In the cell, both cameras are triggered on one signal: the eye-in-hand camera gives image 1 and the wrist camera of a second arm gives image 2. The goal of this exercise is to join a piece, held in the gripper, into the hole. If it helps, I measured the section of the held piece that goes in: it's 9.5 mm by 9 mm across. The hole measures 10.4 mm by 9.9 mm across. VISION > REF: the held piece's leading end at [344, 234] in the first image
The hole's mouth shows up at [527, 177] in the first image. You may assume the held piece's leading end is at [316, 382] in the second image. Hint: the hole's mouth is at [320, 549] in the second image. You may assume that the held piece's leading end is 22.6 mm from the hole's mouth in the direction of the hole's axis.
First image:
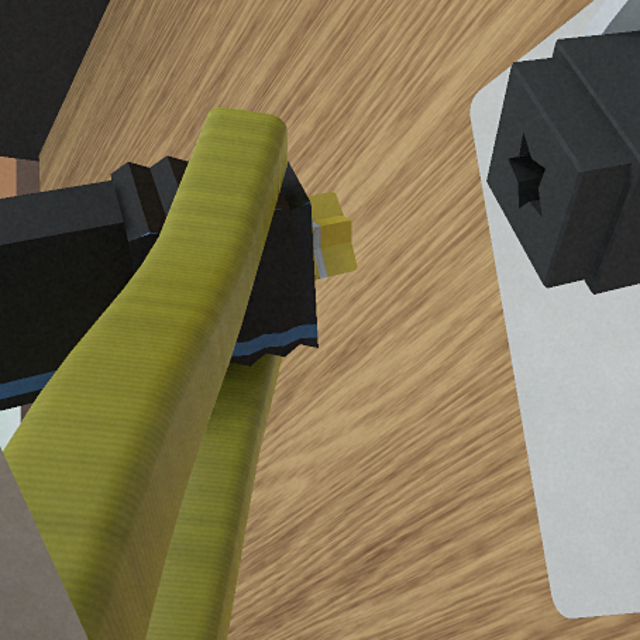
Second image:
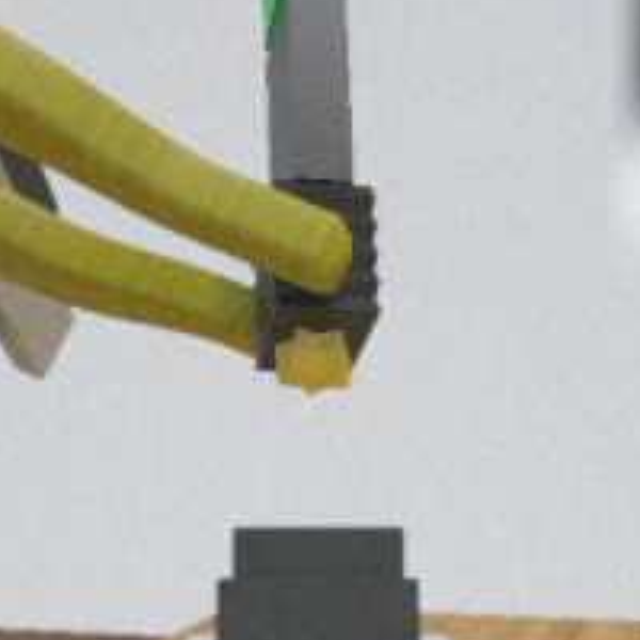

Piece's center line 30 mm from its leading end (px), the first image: [48, 297]
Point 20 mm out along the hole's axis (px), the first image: [366, 205]
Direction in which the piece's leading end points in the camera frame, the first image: [0.88, -0.20, 0.42]
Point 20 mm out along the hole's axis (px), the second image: [321, 391]
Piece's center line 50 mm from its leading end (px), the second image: [303, 27]
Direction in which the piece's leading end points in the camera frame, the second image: [0.04, 0.98, -0.19]
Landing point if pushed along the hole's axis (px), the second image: [315, 556]
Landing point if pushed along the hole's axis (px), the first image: [524, 201]
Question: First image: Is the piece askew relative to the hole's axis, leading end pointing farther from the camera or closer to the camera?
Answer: Farther
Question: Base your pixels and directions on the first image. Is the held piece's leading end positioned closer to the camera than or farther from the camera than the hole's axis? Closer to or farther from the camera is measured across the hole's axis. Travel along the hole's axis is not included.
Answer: Farther
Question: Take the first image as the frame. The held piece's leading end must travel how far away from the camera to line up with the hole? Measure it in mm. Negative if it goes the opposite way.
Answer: -2
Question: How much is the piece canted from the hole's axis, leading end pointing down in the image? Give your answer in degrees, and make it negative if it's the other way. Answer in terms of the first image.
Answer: -1
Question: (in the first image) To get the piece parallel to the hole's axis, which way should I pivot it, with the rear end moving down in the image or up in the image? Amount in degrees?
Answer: Up, 1°
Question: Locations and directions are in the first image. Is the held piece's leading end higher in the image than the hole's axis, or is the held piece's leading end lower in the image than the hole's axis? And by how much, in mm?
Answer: Lower, 3 mm
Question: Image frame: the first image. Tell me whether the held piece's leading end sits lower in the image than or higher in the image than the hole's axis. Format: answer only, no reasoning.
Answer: Lower
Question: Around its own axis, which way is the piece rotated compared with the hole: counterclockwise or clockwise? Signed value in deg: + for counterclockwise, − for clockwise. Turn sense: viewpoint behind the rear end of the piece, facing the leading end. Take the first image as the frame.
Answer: 12
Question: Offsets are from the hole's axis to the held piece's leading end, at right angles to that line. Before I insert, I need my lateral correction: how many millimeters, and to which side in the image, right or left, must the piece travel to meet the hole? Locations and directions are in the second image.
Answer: 1 mm, right
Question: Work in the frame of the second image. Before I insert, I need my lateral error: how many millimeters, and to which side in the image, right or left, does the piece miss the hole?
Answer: 1 mm, left
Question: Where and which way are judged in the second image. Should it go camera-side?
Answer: Yes.
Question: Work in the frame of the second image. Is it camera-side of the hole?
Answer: No.
